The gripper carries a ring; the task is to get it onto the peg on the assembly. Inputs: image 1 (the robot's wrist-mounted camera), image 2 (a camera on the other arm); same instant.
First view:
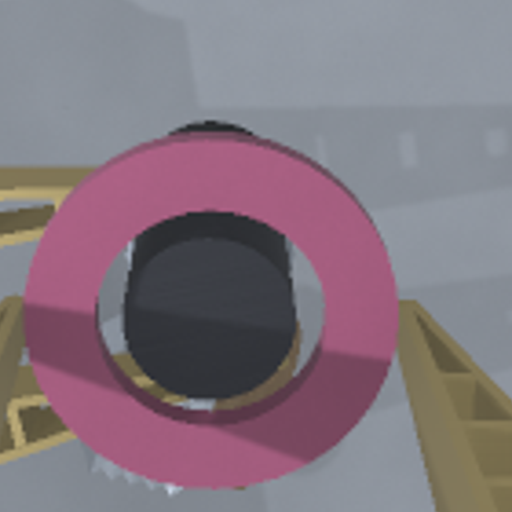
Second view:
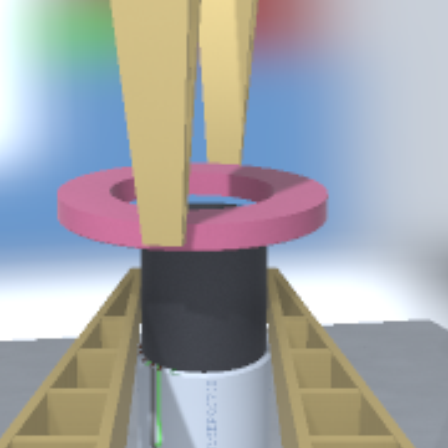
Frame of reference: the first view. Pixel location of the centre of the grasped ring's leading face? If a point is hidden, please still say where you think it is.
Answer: (211, 307)
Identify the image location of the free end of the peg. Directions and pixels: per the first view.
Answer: (209, 320)
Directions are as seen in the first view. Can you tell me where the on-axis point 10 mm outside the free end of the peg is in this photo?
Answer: (208, 348)
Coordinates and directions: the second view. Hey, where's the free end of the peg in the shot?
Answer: (204, 217)
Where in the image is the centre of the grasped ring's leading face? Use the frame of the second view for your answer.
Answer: (192, 213)
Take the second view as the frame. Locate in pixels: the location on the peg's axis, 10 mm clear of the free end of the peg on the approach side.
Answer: (204, 168)
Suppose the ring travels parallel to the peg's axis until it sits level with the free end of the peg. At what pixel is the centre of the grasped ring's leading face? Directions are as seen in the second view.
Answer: (192, 216)
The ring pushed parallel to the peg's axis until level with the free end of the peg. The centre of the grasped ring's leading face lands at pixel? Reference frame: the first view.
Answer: (211, 305)
